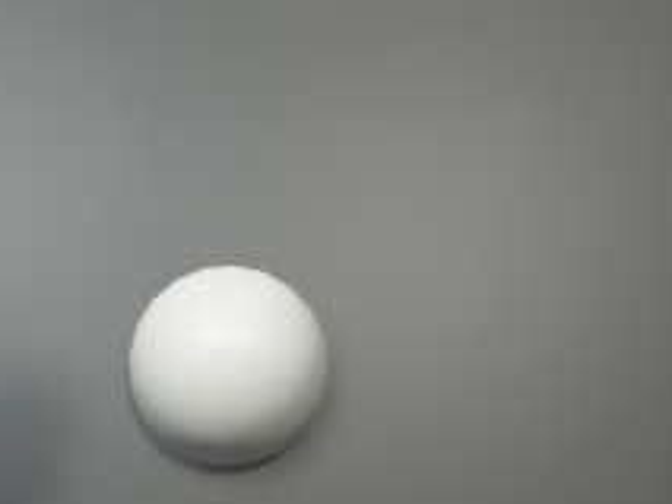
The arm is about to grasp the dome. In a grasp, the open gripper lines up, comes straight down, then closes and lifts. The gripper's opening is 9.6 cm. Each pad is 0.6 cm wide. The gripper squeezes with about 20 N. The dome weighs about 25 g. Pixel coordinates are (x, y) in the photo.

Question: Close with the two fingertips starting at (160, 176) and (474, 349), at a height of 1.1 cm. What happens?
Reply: The fingers miss it, and close on air.
